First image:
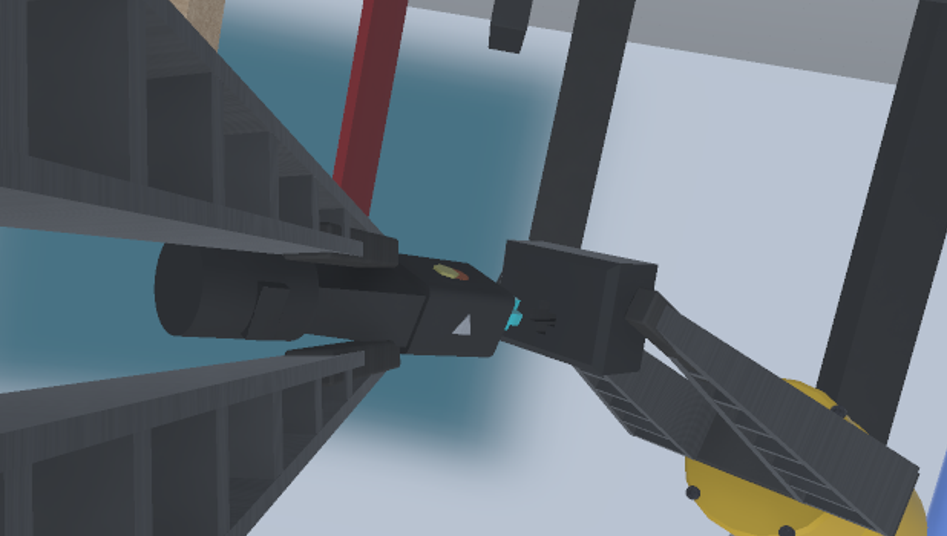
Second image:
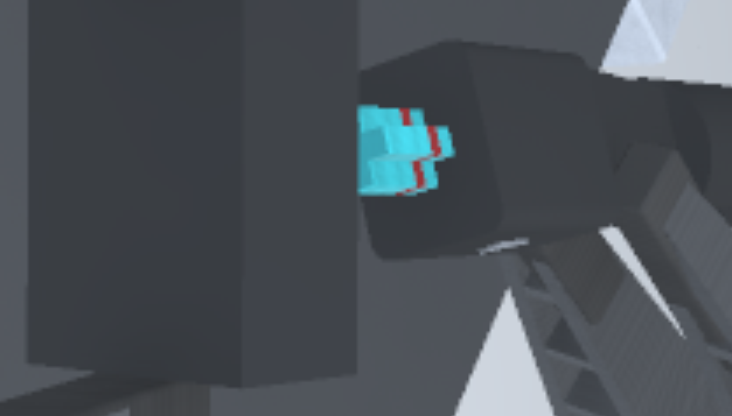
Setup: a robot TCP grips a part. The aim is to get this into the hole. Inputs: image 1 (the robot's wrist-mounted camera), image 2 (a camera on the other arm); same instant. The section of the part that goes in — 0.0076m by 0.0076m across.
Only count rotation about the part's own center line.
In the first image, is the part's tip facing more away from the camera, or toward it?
Away
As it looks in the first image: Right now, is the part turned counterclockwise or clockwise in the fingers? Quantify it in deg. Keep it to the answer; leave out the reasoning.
Clockwise, 28 deg
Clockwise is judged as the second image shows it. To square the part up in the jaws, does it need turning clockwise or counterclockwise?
Clockwise
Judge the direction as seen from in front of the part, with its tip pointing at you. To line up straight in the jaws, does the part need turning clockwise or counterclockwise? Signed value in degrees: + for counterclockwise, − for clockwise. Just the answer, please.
-28
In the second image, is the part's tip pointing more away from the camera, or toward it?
Toward
